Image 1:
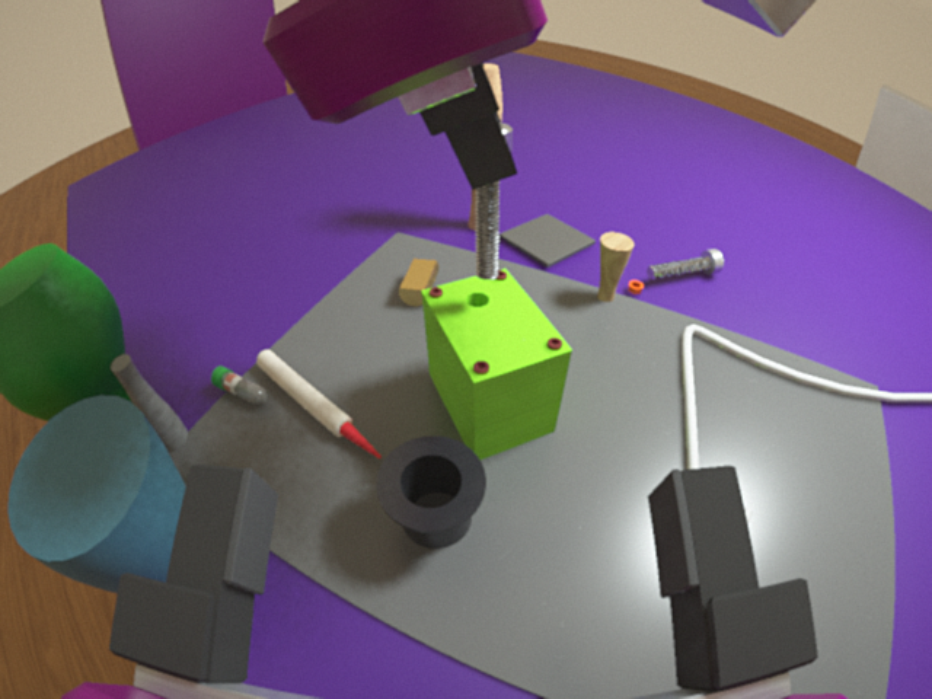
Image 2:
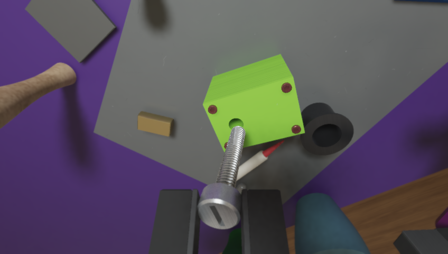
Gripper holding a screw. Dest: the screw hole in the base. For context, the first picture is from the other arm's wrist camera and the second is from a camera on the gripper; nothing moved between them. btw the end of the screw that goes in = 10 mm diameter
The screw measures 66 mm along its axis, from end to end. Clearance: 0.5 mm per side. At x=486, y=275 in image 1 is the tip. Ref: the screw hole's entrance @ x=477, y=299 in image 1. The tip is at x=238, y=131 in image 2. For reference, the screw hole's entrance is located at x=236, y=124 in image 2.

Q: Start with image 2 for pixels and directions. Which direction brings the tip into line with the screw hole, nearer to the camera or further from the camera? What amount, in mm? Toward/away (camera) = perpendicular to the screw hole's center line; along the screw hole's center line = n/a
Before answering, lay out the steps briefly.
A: Image 2: tip at x=238, y=131, screw hole at x=236, y=124
Image 1: tip at x=486, y=275, screw hole at x=477, y=299
Let g be the gap along the axis, d the offset away from image 2's camera, and s the offset to the right in image 2
s ≈ 1.9 mm
In image 2 it looks 4.7 mm out along the axis: 0.52 g + 0.85 d - 0.01 s = 4.7
In image 1 it looks 10.8 mm out along the axis: 0.78 g - 0.03 d - 0.63 s = 10.8
Solving: g = 15.2 mm, d = -3.8 mm
So: 3.8 mm further
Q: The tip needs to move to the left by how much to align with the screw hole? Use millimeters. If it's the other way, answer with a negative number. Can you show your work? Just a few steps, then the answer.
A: Tip at x=238, y=131, screw hole at x=236, y=124
Gap along the axis ≈ 15.3 mm
Pushed straight in, it lands at x=239, y=120
Its miss has a component of 2.6 px to the right
Scale that way ≈ 1.36 px/mm
Offset = 2.6 / 1.36 = 1.9 mm
So: 1.9
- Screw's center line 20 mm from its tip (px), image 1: x=487, y=234
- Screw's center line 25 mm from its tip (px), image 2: x=232, y=155
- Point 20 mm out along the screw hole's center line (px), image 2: x=235, y=140
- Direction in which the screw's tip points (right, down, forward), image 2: [0.19, -0.52, 0.83]
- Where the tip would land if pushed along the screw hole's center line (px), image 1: x=486, y=302
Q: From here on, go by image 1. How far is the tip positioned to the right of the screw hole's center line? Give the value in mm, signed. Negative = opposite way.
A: 4.0
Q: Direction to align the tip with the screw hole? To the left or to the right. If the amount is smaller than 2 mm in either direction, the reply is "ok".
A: Left
